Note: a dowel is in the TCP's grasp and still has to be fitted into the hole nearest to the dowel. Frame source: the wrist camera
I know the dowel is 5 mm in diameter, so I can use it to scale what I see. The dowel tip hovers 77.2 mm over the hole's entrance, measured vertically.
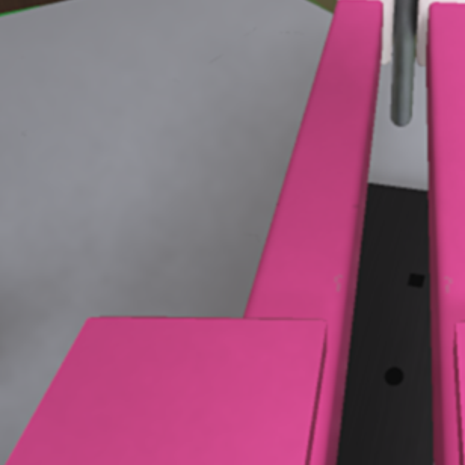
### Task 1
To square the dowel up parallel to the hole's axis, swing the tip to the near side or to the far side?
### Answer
near side

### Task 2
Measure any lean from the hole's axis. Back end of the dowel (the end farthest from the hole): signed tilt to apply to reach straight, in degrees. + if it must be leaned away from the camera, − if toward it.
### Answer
2°

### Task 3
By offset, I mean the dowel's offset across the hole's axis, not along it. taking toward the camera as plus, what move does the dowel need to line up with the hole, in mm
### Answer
+4 mm

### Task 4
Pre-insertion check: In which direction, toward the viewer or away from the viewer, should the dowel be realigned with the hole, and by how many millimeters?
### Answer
Toward the viewer, 4 mm

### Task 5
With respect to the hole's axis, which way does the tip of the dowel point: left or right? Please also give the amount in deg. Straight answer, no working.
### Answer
1 degree left

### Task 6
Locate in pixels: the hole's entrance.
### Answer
(394, 376)

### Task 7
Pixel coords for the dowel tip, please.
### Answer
(400, 124)

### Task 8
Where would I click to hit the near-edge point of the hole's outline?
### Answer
(393, 386)

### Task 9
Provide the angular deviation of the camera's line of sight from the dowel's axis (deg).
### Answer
52

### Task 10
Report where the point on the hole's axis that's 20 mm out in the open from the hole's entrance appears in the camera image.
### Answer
(395, 321)

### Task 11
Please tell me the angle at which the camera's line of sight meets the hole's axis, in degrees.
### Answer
36

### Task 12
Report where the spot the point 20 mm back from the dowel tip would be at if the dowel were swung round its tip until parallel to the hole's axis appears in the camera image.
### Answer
(402, 47)
